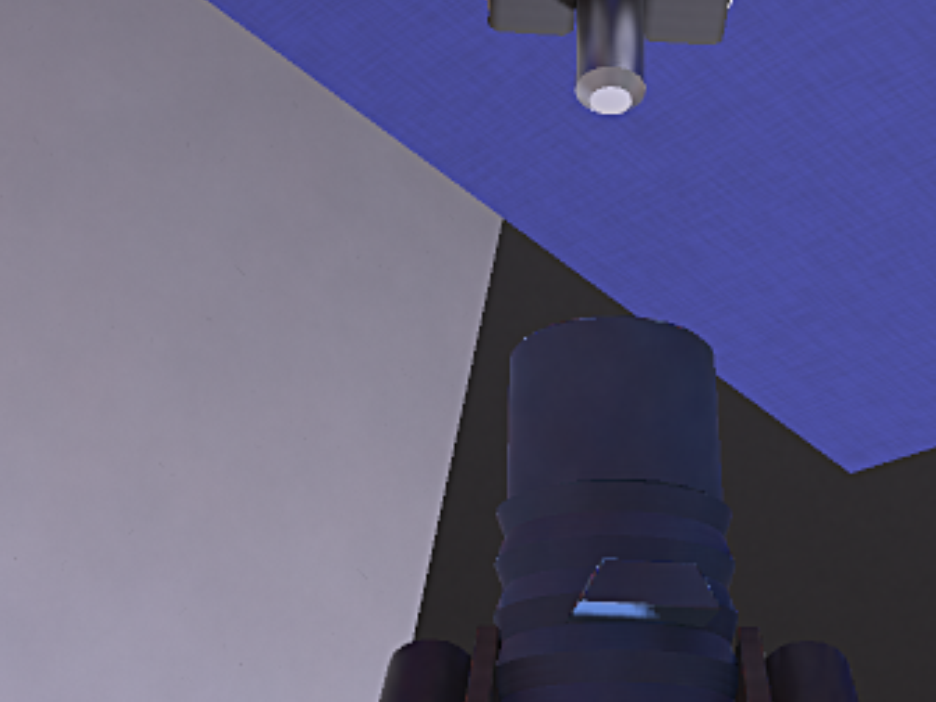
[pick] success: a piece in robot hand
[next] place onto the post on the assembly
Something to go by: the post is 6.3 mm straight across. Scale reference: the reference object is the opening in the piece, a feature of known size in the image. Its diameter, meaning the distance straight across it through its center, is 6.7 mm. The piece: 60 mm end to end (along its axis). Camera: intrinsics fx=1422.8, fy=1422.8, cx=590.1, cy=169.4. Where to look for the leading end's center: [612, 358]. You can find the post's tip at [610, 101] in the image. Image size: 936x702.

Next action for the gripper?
Swing the piece's rear end 7.4° closer to the camera, pivoting on its leading end. Move the piece 3.0 mm farther from the camera. Then guide it straight on.
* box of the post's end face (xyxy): [589, 86, 631, 114]
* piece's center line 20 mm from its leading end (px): [616, 628]
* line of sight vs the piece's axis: 65.9°
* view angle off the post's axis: 48.2°
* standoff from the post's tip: 28.8 mm
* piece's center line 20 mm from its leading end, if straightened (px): [613, 616]
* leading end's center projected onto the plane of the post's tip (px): [610, 77]
